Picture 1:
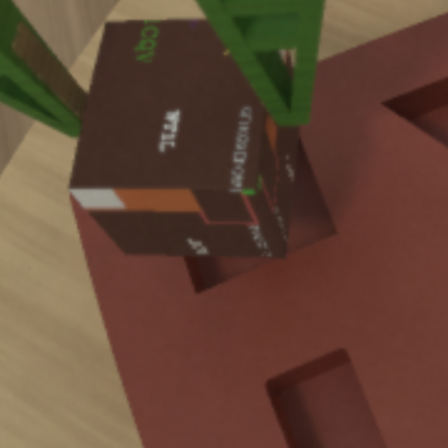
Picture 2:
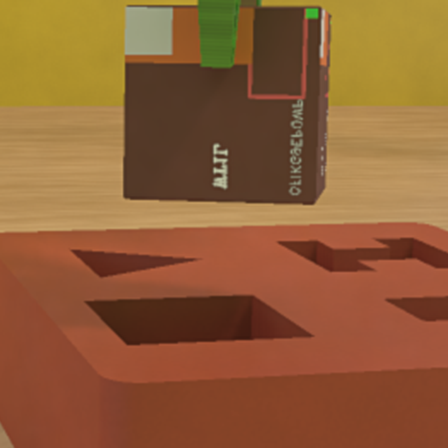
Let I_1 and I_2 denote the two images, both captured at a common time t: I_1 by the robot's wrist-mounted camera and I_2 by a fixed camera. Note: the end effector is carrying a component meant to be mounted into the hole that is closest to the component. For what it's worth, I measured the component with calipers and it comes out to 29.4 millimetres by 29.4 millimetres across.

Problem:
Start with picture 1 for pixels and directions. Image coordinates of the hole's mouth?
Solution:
x=242, y=197
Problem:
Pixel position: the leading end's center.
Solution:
x=214, y=179
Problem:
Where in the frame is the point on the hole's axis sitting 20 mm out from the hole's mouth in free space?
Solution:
x=214, y=156
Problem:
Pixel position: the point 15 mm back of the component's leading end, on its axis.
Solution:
x=195, y=141
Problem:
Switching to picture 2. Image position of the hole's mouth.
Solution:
x=194, y=318
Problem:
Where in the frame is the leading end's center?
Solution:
x=229, y=194
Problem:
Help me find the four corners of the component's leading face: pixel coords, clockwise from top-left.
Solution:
x=122, y=199, x=153, y=185, x=325, y=190, x=315, y=205
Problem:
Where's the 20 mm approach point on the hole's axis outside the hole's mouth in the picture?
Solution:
x=198, y=197
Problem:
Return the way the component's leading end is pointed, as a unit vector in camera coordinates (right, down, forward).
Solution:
[-0.01, 0.99, 0.16]
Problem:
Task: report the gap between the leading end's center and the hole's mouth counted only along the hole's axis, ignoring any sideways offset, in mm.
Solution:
20.6
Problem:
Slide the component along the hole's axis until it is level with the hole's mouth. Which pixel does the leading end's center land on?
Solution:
x=224, y=318
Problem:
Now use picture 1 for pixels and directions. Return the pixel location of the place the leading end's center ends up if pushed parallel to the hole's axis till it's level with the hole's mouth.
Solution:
x=243, y=220
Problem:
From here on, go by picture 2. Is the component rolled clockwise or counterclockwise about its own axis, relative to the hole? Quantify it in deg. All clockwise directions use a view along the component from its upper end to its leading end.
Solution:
25 degrees clockwise
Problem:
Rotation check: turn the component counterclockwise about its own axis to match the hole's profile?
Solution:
yes
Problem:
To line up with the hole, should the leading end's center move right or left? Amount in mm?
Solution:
4.9 mm left
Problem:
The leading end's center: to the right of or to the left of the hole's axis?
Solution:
right
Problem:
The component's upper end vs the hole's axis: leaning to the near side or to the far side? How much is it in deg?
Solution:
4 degrees to the far side
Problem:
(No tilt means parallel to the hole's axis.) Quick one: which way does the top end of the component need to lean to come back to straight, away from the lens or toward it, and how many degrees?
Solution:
Toward the lens, 4°
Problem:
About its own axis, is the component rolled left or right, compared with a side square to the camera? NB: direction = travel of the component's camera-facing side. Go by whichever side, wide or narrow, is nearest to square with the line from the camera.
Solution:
left
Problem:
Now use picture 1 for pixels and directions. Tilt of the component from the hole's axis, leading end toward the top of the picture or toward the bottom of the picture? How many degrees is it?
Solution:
1 degree down
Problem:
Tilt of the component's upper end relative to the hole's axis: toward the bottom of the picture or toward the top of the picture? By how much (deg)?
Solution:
1 degree up
